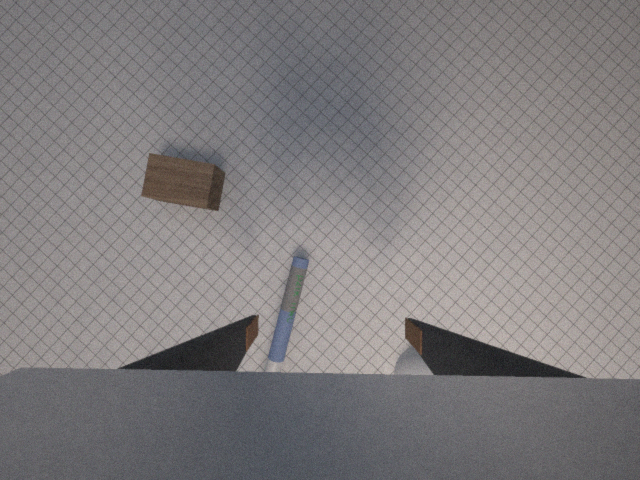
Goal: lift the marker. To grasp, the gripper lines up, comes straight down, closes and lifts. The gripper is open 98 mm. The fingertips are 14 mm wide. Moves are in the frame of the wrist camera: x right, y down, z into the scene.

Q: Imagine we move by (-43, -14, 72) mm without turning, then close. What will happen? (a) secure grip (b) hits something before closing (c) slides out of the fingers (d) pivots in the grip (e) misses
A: a

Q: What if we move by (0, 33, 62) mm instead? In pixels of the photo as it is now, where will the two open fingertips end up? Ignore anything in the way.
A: (276, 335) and (380, 337)

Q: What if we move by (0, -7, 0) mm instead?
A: (258, 314) and (404, 316)

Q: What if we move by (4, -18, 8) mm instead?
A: (267, 295) and (406, 298)

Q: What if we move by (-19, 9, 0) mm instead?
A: (230, 337) and (376, 340)

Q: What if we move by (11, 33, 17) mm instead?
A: (279, 360) and (411, 363)

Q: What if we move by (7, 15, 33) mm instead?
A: (278, 328) and (398, 330)

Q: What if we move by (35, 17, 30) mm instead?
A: (312, 332) and (434, 334)

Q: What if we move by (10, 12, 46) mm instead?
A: (284, 318) and (397, 320)
